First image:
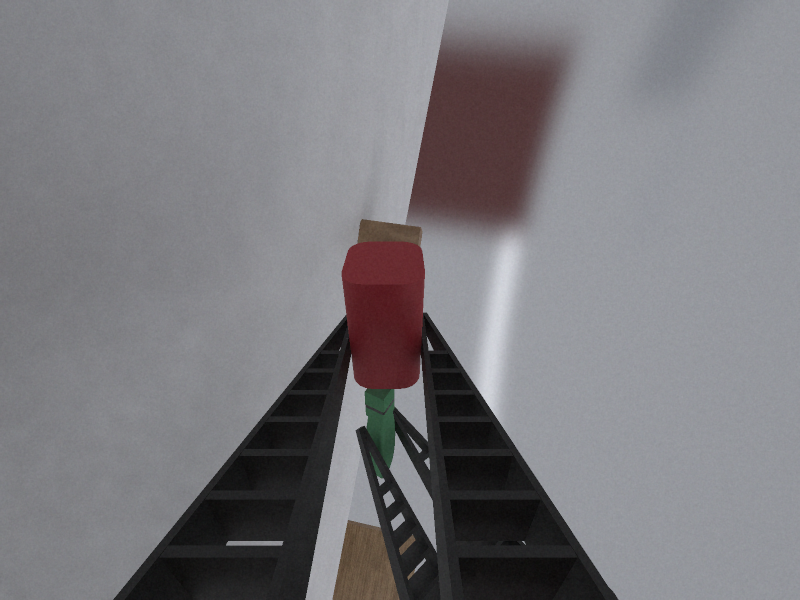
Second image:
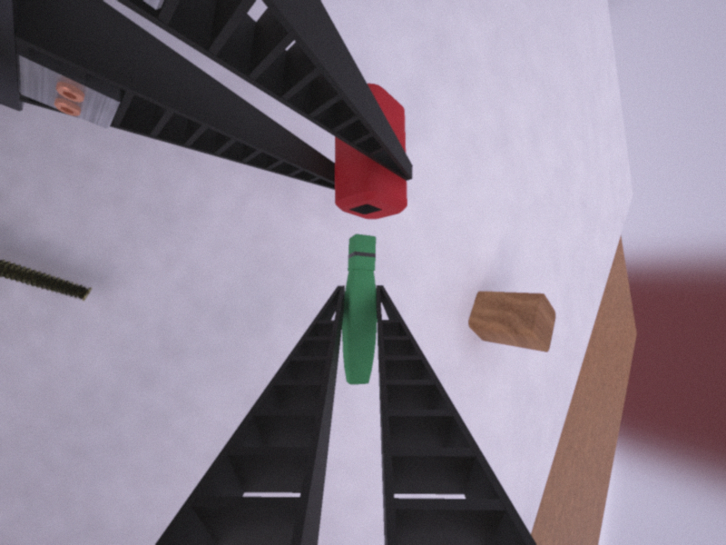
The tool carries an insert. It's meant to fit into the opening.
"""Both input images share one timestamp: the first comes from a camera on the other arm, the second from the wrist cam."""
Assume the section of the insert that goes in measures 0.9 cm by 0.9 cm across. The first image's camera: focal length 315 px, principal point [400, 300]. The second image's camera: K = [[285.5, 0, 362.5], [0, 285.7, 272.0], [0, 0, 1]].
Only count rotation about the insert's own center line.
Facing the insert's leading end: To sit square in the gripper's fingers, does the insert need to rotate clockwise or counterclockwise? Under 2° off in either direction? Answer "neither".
clockwise
